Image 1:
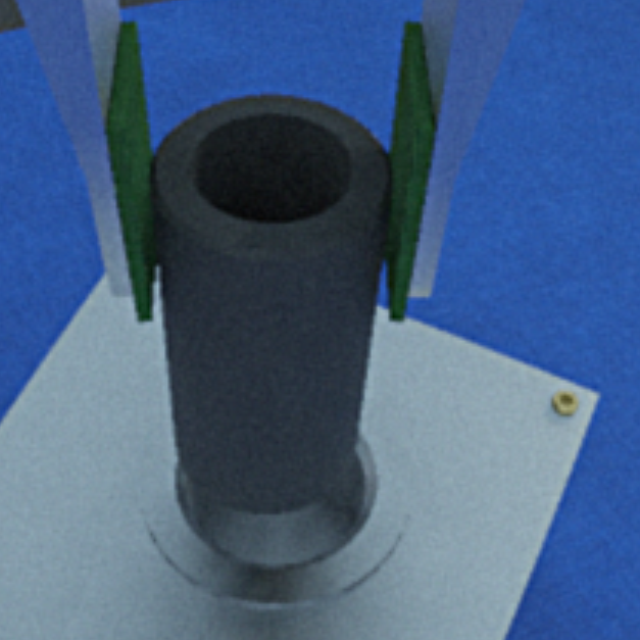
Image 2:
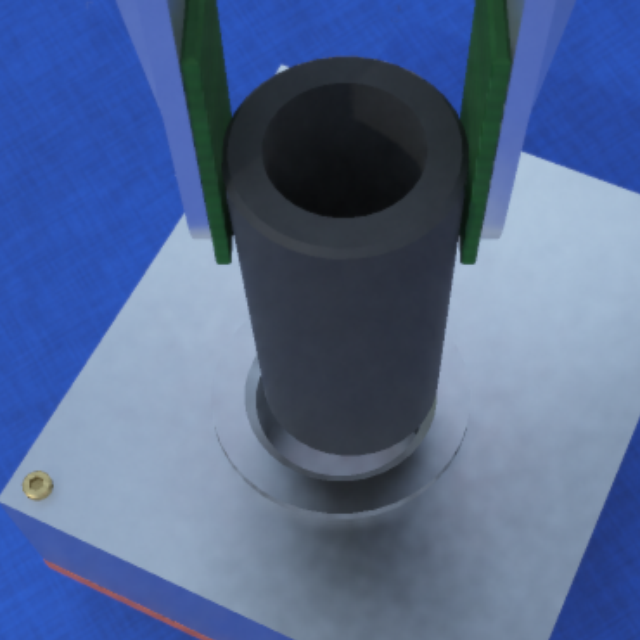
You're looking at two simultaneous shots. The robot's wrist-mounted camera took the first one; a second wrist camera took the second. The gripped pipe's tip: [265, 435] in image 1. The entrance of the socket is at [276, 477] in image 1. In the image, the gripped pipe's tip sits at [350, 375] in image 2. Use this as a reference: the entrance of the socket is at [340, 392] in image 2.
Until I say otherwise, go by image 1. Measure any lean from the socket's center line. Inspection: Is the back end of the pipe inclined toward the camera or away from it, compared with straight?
The back end is inclined 2° away from the camera.
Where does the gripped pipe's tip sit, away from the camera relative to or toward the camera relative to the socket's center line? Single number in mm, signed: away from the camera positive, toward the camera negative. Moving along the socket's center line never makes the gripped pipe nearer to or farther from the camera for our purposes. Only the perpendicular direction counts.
2.1
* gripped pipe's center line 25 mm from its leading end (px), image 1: [267, 343]
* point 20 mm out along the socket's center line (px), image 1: [277, 416]
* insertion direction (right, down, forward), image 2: [0.01, 0.41, 0.91]
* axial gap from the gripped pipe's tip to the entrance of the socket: 10.7 mm
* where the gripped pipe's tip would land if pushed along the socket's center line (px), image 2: [350, 403]
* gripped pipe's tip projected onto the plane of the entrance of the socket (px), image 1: [265, 466]
